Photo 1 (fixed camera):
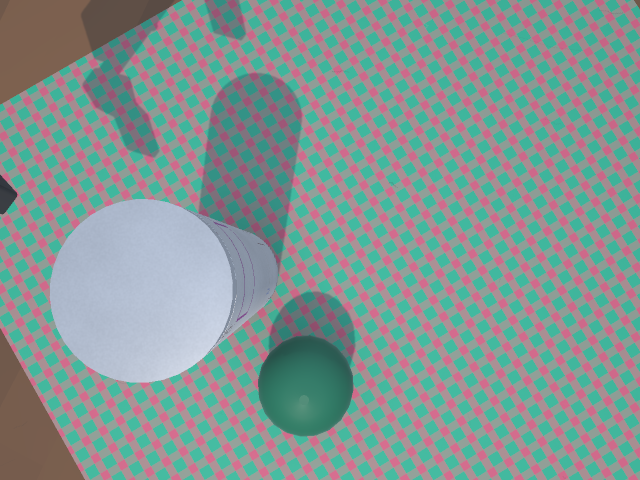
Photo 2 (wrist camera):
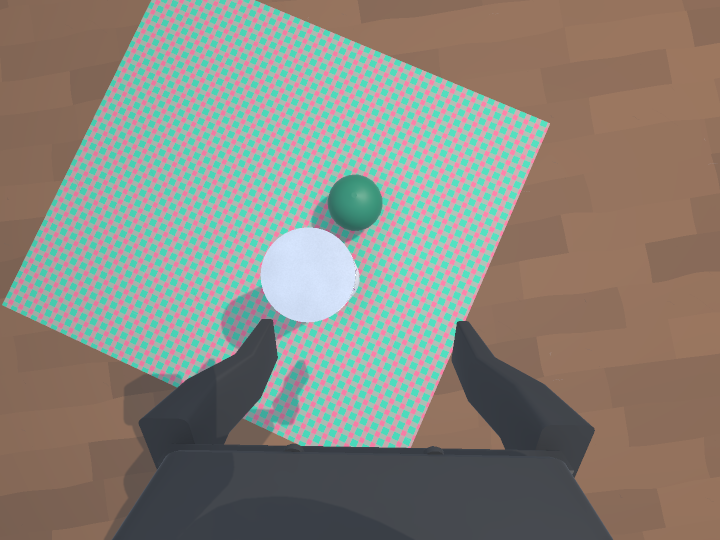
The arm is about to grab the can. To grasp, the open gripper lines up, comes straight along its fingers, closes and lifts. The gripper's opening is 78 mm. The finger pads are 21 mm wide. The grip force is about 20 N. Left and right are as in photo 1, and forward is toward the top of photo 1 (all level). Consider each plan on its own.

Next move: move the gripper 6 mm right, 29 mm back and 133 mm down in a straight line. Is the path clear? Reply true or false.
false

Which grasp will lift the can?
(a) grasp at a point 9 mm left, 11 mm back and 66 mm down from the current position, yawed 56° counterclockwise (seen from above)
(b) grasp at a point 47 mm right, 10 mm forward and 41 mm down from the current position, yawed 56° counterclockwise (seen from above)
(b)

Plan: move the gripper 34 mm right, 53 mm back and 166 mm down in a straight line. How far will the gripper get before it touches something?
About 33 mm

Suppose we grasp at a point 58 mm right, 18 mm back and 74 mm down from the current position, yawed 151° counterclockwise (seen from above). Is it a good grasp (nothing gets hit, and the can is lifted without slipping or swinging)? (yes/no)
no

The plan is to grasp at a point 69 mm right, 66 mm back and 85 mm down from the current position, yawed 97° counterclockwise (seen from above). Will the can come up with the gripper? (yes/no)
no

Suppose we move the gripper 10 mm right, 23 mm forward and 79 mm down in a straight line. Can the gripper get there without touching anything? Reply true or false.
true

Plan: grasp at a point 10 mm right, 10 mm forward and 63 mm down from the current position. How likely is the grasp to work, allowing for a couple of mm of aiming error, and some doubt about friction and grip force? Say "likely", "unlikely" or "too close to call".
unlikely

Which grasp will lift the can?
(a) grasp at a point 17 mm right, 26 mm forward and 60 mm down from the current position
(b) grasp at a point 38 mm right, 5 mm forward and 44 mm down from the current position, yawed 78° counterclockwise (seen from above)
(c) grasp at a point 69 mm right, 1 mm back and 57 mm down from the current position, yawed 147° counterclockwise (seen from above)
(b)

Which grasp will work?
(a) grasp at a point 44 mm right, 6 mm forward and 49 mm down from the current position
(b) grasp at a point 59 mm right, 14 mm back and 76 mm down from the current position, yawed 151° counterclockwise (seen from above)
(a)
